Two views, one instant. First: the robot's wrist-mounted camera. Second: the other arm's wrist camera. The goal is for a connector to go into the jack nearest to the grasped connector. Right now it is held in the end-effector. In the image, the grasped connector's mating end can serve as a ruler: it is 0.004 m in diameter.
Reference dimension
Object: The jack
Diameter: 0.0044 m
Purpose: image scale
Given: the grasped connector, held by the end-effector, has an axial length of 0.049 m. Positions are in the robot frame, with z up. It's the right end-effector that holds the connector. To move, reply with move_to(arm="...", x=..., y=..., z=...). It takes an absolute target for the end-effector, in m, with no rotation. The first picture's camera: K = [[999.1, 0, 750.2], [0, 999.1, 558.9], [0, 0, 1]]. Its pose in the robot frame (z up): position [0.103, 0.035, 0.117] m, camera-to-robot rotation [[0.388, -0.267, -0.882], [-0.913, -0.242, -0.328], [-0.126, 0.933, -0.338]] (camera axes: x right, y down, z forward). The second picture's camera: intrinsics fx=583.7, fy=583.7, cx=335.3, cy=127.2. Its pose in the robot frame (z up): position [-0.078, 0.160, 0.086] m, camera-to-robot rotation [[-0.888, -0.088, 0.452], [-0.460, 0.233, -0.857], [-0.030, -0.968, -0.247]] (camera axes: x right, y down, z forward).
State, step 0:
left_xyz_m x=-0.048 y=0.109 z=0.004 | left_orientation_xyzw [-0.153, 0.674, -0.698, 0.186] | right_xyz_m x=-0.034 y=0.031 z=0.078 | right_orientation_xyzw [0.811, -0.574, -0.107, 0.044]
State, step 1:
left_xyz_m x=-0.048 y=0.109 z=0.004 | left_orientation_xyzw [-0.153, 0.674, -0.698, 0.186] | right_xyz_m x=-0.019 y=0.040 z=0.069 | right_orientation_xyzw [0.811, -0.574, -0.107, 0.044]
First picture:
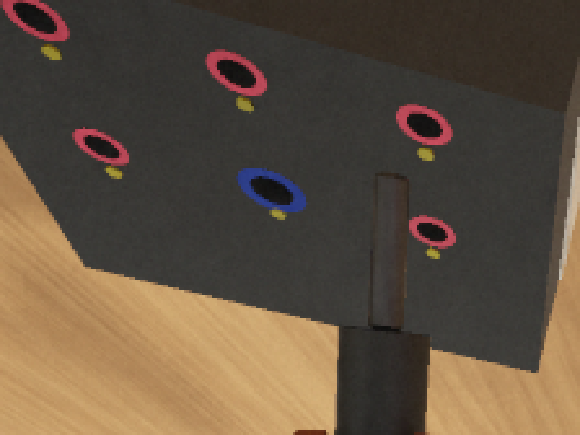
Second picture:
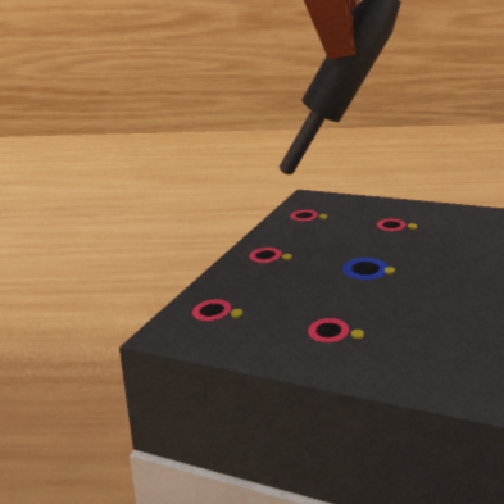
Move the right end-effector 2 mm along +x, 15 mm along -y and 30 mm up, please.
move_to(arm="right", x=-0.017, y=0.025, z=0.099)
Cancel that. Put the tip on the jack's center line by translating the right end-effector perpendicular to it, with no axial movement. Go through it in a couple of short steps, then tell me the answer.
Now at x=-0.019 y=0.040 z=0.069
Move by x=-0.004 y=-0.001 z=0.000
x: -0.019 - 0.004 = -0.023
y: 0.040 - 0.001 = 0.039
z: 0.069 + 0.000 = 0.069
Answer: move_to(arm="right", x=-0.023, y=0.039, z=0.069)
